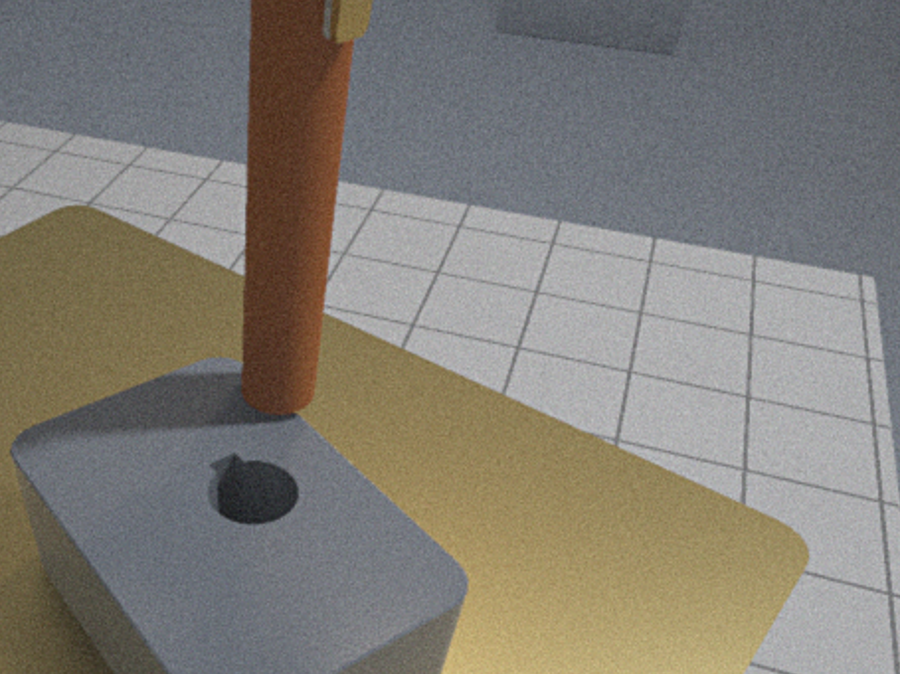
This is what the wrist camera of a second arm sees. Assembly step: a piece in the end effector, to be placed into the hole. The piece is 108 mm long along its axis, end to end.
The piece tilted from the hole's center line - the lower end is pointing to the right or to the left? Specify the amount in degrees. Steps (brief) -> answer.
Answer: Lower end at [277, 389]
50 mm back along its center line: [289, 223]
If it were straight, that would be at [283, 218]
The difference has a component of 5.6 px to the right
At about 4.19 px/mm, that's 5.6 / 4.19 = 1.3 mm
Its tail end leans asin(1.3 / 50) = 1° that way, so its lower end points to the left
Answer: 1° left

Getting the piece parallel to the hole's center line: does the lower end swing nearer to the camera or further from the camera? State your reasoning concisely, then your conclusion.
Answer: If it were straight, the piece would be seen about 53° from end-on
It's seen about 50° from end-on
Its tail end leans 53 - 50 = 3° nearer to the camera, so its lower end points further from the camera
Answer: nearer

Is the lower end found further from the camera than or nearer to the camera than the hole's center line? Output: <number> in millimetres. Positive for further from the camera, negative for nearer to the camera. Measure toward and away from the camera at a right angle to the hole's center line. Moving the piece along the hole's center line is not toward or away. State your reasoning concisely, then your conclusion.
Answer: Lower end at [277, 389], hole at [253, 491]
Gap along the axis ≈ 3.3 mm
Pushed straight in, it lands at [277, 399]
Its miss has a component of 92.5 px further from the camera
Scale that way ≈ 2.41 px/mm
Offset = 92.5 / 2.41 = 38.4 mm
Answer: 38.4

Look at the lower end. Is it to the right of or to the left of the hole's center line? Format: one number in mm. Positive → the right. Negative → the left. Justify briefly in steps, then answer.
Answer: Lower end at [277, 389], hole at [253, 491]
Gap along the axis ≈ 3.3 mm
Pushed straight in, it lands at [277, 399]
Its miss has a component of 22.5 px to the right
Scale that way ≈ 3.65 px/mm
Offset = 22.5 / 3.65 = 6.2 mm
Answer: 6.2
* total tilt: 3°
